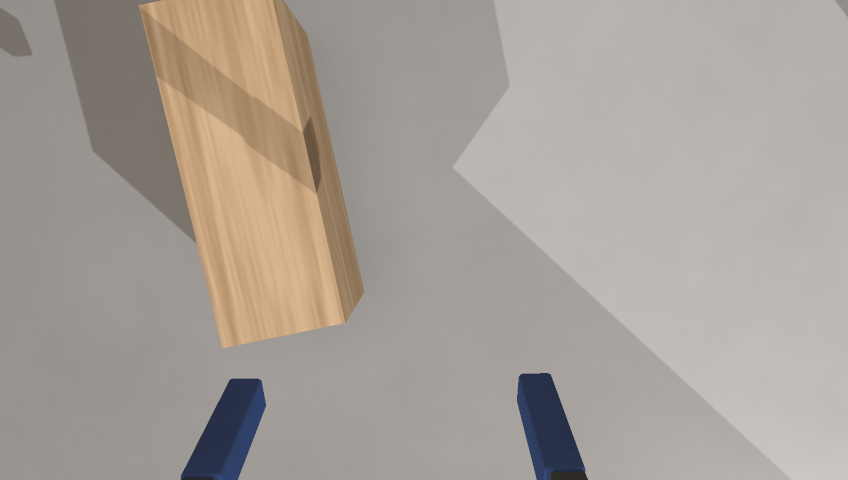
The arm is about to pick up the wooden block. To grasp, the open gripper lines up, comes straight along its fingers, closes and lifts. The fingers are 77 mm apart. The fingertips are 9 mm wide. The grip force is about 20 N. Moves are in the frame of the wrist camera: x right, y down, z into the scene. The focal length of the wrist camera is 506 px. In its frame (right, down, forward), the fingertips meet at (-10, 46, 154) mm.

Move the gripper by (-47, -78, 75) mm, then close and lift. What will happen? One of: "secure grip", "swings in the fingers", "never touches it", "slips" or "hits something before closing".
secure grip

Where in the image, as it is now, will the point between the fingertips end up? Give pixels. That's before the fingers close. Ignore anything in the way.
(298, 169)
